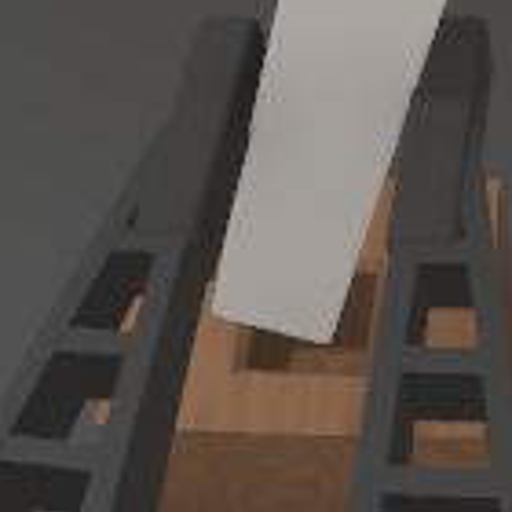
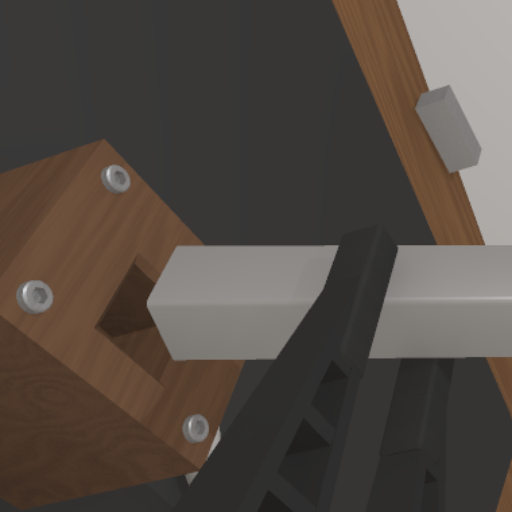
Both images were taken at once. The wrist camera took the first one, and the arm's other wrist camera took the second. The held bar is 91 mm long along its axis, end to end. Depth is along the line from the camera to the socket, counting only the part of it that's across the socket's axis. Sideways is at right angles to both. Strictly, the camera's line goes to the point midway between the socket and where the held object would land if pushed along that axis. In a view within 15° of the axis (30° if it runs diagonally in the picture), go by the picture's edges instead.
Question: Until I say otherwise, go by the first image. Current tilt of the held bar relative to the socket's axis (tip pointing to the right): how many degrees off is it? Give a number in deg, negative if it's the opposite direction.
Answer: -19
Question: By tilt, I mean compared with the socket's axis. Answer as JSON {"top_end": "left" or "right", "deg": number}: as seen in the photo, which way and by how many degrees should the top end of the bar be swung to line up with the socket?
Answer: {"top_end": "left", "deg": 19}
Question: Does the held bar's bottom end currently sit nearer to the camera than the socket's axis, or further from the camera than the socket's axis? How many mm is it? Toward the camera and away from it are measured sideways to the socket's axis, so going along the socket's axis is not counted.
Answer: further, 1.2 mm
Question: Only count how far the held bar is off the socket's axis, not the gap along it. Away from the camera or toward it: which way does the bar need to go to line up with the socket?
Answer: toward
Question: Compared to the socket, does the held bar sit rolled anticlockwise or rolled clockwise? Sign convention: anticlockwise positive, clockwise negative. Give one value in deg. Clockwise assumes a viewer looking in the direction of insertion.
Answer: -2
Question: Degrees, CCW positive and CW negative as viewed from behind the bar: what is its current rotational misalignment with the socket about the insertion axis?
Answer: -2°
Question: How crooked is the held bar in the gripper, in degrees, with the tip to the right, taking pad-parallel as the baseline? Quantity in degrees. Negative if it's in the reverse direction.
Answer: -21
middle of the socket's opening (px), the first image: (309, 314)
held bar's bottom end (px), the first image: (281, 281)
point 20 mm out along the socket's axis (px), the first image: (276, 217)
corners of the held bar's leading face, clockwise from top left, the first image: (235, 219), (348, 249), (330, 345), (210, 314)
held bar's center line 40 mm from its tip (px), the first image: (341, 62)
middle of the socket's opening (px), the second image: (153, 320)
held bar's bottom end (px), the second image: (176, 302)
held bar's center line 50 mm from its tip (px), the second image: (458, 301)
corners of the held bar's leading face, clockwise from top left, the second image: (178, 243), (202, 302), (174, 362), (145, 303)
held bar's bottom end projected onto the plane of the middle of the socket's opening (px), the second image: (145, 311)
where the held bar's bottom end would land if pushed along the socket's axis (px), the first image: (292, 312)
